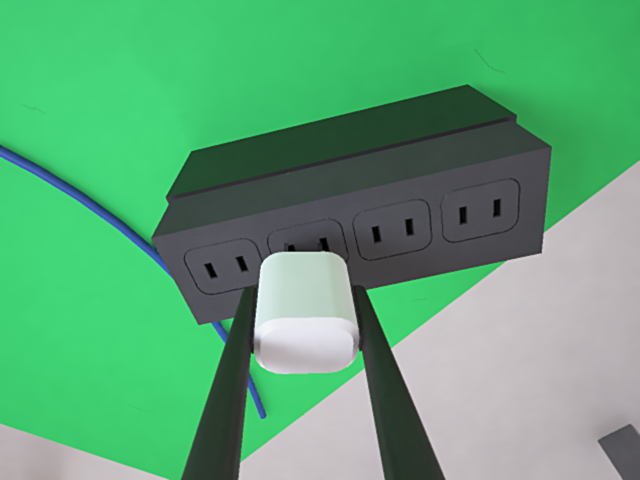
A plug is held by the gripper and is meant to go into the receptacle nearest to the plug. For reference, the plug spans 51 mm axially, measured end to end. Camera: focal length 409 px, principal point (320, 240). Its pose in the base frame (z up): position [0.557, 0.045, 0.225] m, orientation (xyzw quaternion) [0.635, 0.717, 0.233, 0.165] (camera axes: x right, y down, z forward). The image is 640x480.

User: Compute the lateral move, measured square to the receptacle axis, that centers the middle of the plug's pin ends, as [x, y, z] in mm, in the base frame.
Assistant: [0.1, 2.3, 0.0]
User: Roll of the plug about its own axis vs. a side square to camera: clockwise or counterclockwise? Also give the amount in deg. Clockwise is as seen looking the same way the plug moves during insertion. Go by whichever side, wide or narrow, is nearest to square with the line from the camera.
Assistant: Clockwise, 2.6°
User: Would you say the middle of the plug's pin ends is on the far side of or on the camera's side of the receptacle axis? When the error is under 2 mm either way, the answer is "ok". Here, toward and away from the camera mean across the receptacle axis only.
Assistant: ok
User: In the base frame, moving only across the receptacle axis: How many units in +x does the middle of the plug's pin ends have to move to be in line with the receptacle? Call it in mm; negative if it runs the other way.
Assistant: 0.1
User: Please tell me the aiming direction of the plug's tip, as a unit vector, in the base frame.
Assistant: [0.00, 0.00, -1.00]
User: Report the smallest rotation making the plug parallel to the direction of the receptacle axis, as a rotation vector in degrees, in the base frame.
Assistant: [0, 0, 0]
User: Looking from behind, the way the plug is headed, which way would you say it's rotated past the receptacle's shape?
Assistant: Clockwise.
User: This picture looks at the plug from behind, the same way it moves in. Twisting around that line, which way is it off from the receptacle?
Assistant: Clockwise.
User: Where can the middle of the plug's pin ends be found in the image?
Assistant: (302, 249)
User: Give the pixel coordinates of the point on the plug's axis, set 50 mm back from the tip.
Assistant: (306, 349)
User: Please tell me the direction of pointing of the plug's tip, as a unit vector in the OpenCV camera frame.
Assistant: [-0.06, -0.54, 0.84]
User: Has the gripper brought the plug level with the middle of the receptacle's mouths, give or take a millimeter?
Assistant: Yes
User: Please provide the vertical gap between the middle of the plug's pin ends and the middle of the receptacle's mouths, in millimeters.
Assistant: 0.1 mm
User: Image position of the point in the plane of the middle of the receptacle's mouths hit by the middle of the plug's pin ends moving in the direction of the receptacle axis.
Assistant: (302, 249)
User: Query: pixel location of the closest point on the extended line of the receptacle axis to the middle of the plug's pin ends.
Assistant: (308, 249)
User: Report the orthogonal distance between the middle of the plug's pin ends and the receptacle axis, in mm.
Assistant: 2.3 mm
